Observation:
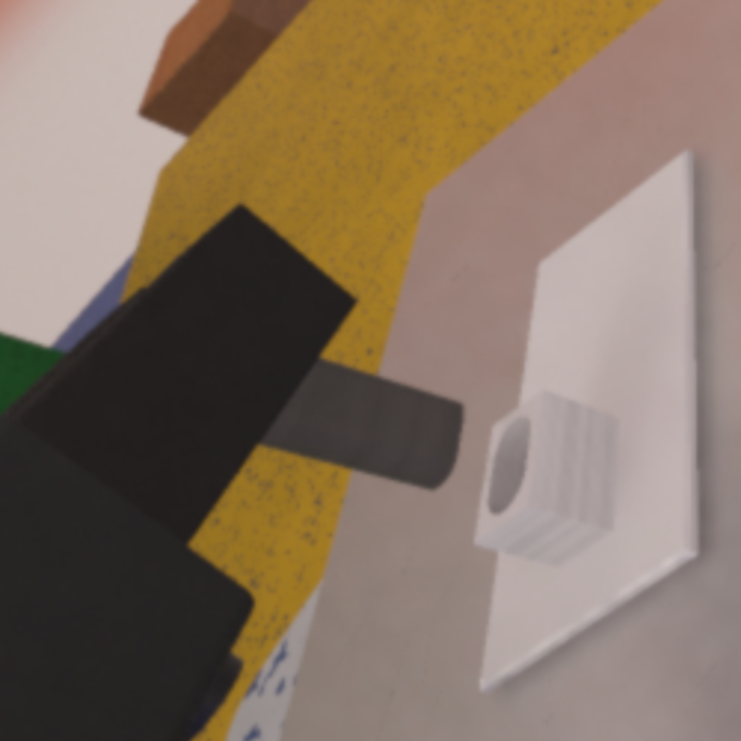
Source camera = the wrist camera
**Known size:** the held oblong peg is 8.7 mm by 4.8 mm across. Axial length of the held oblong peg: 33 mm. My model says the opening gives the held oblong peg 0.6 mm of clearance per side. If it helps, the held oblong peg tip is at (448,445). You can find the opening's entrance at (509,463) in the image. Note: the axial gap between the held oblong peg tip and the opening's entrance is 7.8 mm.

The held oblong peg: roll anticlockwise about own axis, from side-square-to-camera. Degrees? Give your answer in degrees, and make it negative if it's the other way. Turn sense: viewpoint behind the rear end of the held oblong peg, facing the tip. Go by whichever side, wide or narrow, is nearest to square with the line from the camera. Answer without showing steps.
35
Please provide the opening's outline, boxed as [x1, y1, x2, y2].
[487, 415, 530, 514]
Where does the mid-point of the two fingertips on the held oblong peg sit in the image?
(225,315)
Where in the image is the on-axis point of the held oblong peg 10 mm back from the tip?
(363,420)
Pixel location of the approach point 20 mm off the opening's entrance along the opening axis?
(348,410)
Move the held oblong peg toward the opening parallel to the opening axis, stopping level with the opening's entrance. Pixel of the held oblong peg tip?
(508,465)
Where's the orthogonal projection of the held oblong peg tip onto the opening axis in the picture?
(450,444)
